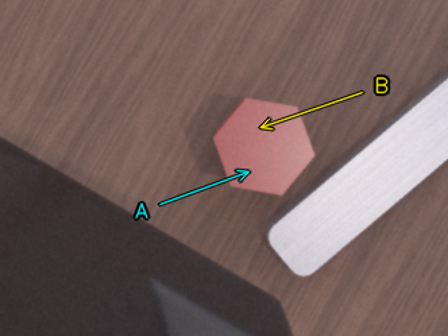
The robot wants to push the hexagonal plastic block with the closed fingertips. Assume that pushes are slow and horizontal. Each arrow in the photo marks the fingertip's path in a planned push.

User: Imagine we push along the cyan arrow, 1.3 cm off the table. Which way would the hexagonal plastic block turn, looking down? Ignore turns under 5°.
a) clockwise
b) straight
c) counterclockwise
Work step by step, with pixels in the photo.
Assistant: The push goes from [159, 204] to [248, 171].
In the photo, it goes mostly right.
The center of mass is at [259, 144].
The push's line passes below the center of mass.
Pushing right, below the center of mass, turns it counterclockwise.
Answer: c
